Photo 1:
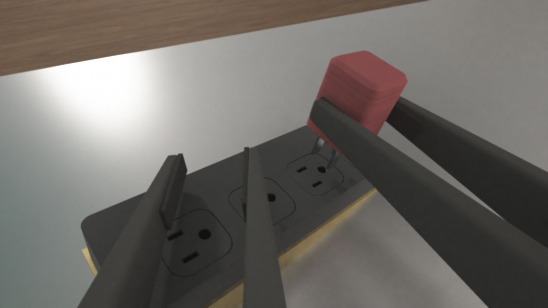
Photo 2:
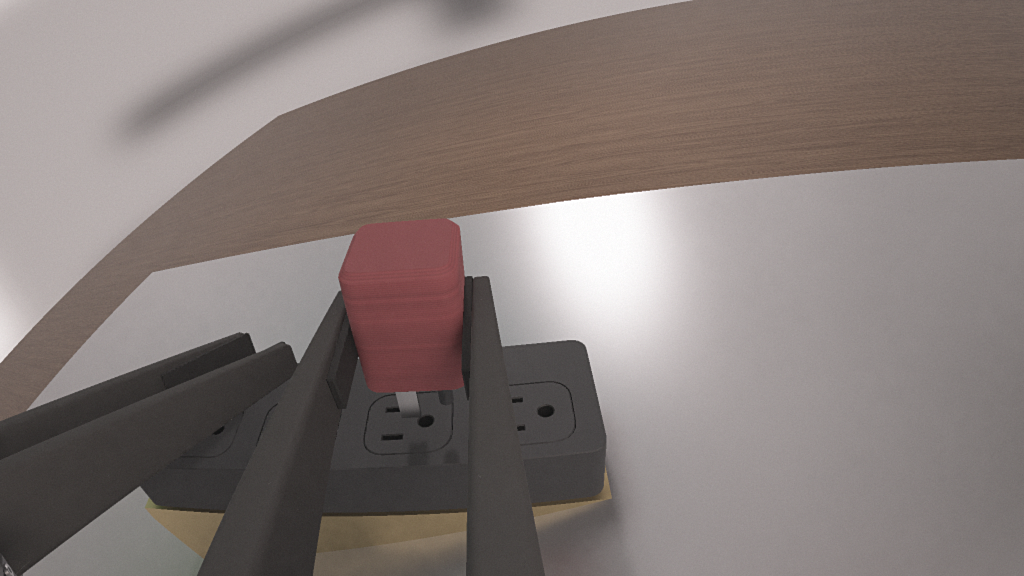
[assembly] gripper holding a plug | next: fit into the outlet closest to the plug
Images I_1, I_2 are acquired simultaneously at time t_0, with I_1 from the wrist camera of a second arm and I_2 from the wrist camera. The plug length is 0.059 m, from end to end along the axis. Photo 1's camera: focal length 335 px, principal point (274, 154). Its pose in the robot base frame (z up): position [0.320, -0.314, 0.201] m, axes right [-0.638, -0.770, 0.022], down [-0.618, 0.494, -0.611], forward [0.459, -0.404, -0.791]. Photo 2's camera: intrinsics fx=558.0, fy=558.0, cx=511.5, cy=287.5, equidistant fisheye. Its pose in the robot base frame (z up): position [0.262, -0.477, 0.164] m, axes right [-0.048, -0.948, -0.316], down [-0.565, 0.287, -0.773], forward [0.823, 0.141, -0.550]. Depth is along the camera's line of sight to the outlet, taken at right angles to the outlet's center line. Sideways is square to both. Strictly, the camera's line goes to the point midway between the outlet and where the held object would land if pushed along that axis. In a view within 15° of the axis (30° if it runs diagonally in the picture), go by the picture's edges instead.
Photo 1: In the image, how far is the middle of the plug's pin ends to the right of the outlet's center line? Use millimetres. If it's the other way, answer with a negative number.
3.2

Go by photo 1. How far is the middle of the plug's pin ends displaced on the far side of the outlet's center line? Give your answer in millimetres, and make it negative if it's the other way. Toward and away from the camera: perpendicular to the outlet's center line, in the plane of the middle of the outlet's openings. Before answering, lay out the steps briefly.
Photo 1: tip at (328, 157), outlet at (315, 173)
Photo 2: tip at (429, 401), outlet at (408, 421)
Let g be the gap along the axis, d the offset away from photo 1's camera, and s the offset to the right in photo 1
s ≈ 3.2 mm
In photo 1 it looks 11.3 mm out along the axis: 0.73 g + 0.68 d - 0.01 s = 11.3
In photo 2 it looks 8.3 mm across the axis (right is positive): 0.99 d + 0.17 s = 8.3
Solving: g = 8.2 mm, d = 7.8 mm
=> 7.8

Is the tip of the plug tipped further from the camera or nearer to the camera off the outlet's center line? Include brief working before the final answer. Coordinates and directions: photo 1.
Tip at (328, 157)
50 mm back along its center line: (363, 83)
If it were straight, that would be at (360, 84)
The difference has a component of 1.9 px further from the camera
At about 0.96 px/mm, that's 1.9 / 0.96 = 2.0 mm
Its back end leans asin(2.0 / 50) = 2° that way, so its tip points nearer to the camera
=> nearer
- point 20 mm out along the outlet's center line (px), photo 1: (325, 148)
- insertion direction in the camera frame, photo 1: [-0.20, 0.71, 0.67]
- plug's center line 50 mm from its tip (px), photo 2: (405, 273)
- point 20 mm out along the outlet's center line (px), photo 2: (395, 379)
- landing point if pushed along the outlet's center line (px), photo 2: (433, 418)
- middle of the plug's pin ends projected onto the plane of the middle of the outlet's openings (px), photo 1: (323, 167)
